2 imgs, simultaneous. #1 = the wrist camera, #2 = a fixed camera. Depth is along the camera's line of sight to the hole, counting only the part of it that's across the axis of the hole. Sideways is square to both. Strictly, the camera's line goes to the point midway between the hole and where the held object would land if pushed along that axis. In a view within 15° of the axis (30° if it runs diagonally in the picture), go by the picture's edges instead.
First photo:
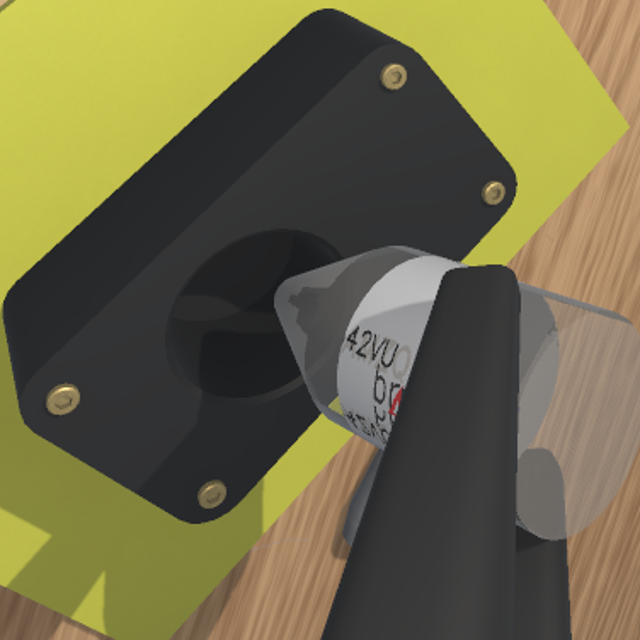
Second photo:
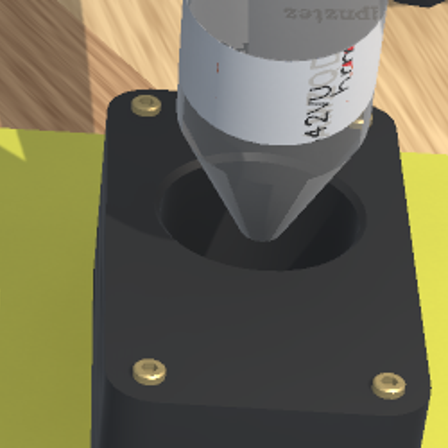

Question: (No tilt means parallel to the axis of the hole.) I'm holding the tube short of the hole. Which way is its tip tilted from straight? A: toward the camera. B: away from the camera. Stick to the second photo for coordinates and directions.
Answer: B
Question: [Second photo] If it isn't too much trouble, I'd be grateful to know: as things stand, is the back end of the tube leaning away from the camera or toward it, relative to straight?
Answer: Toward
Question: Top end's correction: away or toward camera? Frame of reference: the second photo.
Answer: away
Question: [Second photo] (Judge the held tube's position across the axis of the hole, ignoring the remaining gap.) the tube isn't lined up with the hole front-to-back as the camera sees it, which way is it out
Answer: forward, toward the camera
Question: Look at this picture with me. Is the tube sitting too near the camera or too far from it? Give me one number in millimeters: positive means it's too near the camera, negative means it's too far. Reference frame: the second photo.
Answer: +4.9 mm
